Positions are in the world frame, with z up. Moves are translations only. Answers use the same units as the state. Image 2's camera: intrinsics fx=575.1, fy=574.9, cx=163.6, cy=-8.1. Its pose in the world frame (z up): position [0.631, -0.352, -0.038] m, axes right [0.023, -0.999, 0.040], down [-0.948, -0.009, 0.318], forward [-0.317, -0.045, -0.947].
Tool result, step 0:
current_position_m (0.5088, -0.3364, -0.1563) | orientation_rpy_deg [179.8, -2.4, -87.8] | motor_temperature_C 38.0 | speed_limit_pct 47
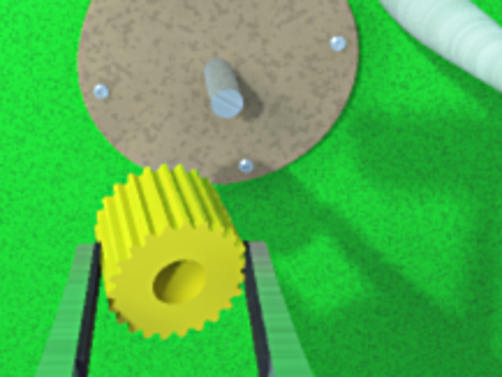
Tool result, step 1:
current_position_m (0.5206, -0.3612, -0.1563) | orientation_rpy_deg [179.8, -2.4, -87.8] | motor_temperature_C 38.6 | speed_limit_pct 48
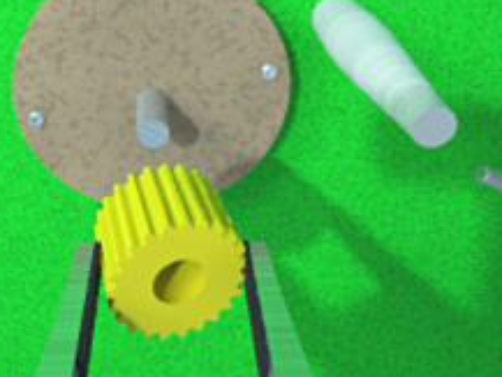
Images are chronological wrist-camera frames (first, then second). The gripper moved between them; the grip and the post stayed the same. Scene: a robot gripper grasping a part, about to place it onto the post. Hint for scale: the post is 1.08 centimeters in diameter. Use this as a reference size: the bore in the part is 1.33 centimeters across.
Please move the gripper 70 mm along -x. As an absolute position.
(0.4506, -0.3612, -0.1563)

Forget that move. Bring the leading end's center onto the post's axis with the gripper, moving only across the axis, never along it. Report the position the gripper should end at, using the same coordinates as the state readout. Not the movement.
(0.5209, -0.3606, -0.1563)

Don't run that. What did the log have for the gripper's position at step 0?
(0.5088, -0.3364, -0.1563)
